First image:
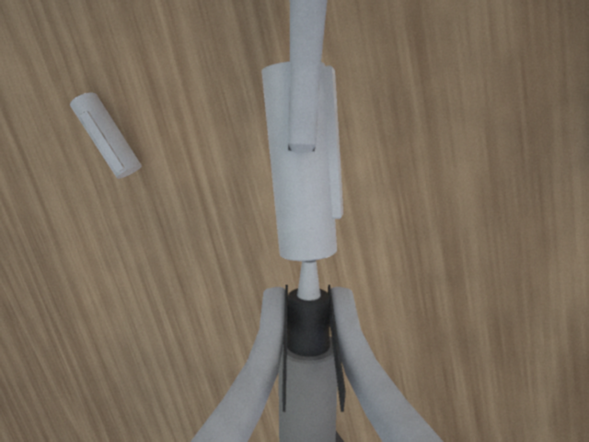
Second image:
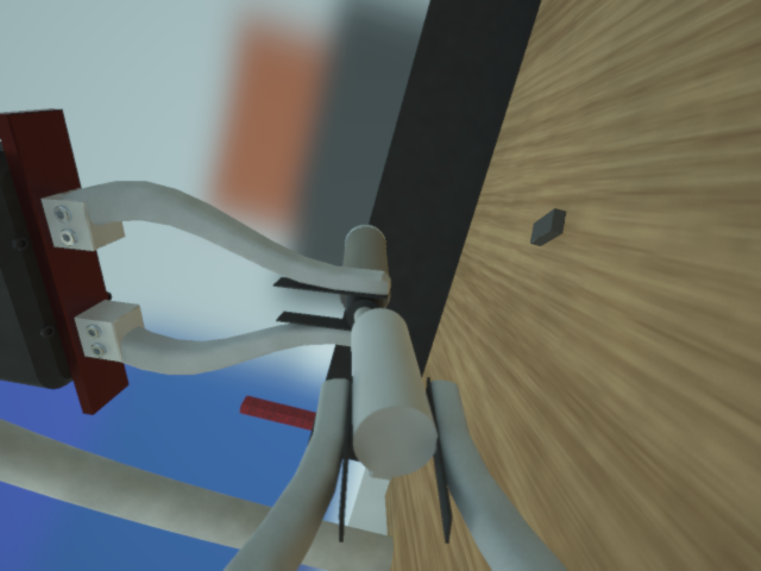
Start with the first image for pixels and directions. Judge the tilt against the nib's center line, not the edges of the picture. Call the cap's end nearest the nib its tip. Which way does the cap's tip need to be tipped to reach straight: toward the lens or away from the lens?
Away from the lens, by 2°.
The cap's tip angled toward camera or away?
toward
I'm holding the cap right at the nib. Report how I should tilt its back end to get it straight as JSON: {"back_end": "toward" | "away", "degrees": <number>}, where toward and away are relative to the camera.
{"back_end": "toward", "degrees": 2}
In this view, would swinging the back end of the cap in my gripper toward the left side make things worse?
Yes
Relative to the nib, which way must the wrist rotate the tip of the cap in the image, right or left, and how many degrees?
Left, 5 degrees
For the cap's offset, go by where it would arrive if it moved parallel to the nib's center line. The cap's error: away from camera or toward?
Away from the camera.
